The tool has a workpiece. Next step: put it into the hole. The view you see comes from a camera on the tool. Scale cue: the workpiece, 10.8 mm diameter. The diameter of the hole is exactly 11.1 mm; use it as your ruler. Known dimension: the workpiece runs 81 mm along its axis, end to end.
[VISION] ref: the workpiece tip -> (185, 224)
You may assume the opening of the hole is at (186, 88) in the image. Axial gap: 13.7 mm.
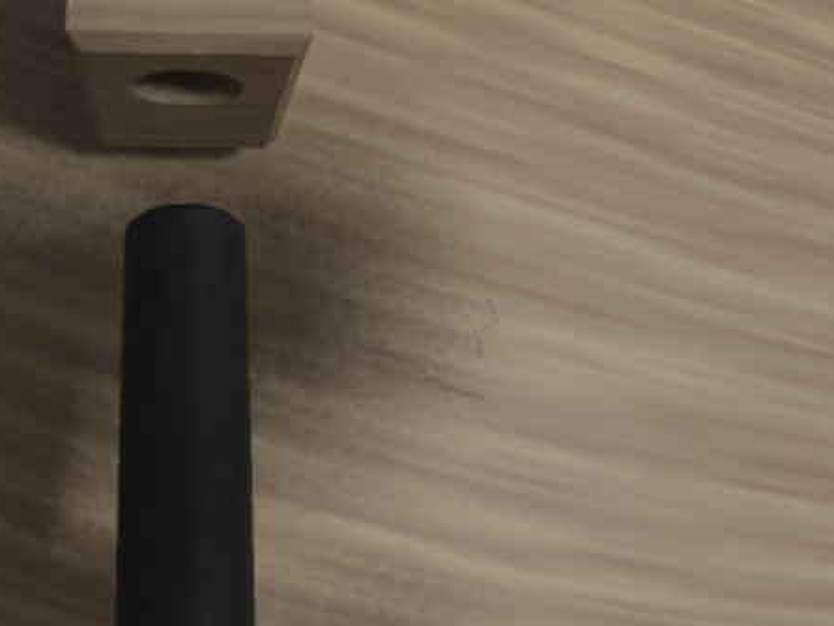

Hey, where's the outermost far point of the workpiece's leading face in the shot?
(185, 244)
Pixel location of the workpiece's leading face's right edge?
(236, 224)
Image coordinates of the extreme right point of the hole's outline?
(244, 89)
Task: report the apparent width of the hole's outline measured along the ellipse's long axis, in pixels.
115 px
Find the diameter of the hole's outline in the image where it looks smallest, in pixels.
34 px
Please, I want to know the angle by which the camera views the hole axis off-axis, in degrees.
72.5°
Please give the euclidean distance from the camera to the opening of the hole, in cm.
9.7 cm
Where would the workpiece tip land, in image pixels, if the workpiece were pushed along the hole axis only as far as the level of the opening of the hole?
(187, 79)
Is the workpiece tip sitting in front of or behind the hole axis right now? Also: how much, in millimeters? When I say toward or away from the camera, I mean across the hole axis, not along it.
In front, 2.9 mm
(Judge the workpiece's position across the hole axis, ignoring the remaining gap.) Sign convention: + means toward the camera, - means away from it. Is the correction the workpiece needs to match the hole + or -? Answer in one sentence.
The correction is -.
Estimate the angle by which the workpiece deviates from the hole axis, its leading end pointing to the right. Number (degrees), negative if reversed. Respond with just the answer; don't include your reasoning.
-0.7
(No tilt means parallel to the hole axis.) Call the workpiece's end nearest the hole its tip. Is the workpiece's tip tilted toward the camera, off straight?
No.
